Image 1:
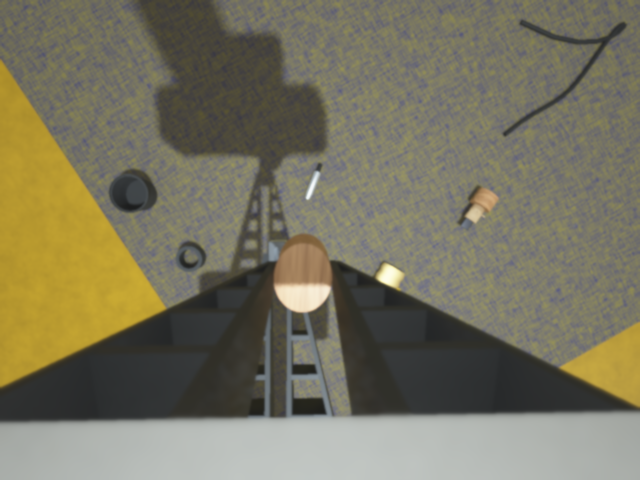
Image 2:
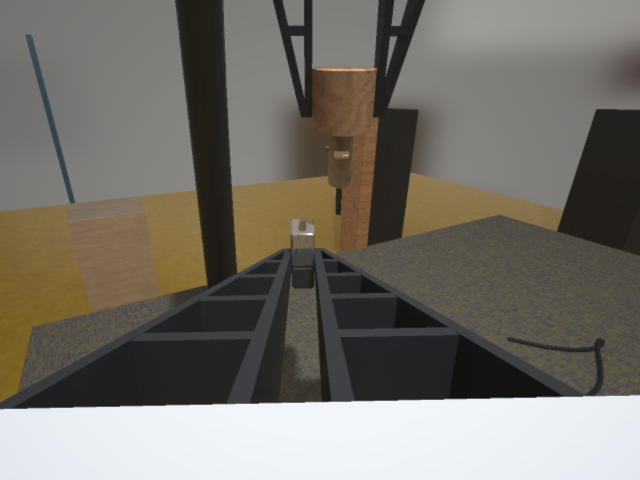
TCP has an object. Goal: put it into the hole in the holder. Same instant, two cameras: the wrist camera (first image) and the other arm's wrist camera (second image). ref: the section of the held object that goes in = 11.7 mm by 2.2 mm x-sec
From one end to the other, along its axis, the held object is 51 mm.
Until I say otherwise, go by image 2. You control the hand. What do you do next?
Tilt the object's rear end 7.3° farther from the camera, pivoting on its tip. Roll it 3.8° counterclockwise, as seen from its rear end. Shift the object 14.4 mm left and 7.1 mm closer to the camera. Then guide it straight in.
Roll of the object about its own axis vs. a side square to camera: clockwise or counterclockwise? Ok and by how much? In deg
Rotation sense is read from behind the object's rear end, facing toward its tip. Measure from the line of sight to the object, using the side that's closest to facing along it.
1.9° counterclockwise
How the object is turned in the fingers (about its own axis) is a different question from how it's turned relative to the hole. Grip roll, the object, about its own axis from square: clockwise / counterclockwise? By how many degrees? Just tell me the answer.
3.8° clockwise
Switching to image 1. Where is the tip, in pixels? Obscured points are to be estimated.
(304, 247)
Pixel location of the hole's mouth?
(277, 259)
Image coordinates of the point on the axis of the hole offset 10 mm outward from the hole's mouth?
(275, 261)
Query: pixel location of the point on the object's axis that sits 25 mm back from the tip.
(303, 260)
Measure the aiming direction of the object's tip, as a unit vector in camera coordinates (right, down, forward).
[-0.01, -0.22, 0.97]
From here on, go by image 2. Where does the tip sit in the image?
(338, 209)
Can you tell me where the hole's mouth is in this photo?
(302, 225)
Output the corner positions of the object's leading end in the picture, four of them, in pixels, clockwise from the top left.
(335, 203), (340, 204), (340, 214), (335, 214)
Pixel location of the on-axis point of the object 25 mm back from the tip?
(340, 147)
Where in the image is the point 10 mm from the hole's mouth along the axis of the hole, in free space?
(301, 201)
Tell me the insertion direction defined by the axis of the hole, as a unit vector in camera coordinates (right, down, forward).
[0.01, 0.92, 0.39]
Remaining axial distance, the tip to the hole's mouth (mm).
4.6 mm
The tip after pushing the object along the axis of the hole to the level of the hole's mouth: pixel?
(337, 220)
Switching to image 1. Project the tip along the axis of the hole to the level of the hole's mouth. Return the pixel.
(304, 246)
